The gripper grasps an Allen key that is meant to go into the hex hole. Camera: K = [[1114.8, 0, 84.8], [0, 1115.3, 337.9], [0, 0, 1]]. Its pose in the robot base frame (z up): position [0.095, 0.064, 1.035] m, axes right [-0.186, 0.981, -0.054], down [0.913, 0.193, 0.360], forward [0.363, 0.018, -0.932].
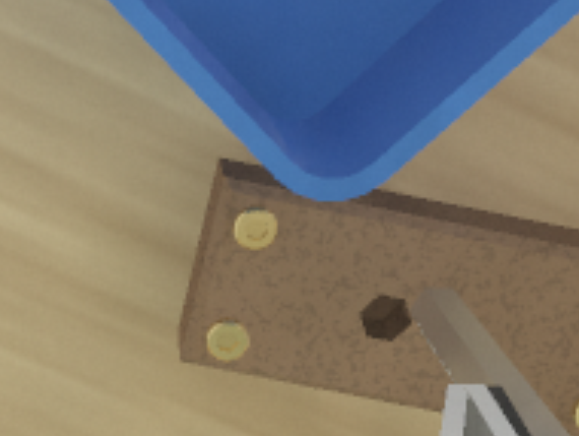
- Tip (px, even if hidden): (435, 308)
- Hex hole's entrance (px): (385, 318)
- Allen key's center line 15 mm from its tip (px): (465, 350)
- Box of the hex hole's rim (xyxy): [360, 295, 411, 341]
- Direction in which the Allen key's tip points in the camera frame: [0.05, -0.36, 0.93]
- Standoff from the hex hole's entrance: 6 mm
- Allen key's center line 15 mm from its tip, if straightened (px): (465, 350)
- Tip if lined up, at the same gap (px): (394, 333)
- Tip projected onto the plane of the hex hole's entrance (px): (425, 293)

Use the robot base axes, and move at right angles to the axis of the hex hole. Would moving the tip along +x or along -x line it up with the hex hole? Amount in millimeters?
5 mm +x

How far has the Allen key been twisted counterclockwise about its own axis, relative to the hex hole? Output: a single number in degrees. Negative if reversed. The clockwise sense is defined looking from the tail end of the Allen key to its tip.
12.5

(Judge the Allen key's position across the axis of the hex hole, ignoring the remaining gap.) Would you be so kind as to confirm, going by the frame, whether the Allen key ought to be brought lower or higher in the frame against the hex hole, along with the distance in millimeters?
Lower, 4 mm

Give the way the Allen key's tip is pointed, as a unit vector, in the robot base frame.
[0.00, 0.00, -1.00]

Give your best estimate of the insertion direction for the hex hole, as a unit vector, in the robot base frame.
[0.00, 0.00, -1.00]
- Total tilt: 0.0 degrees
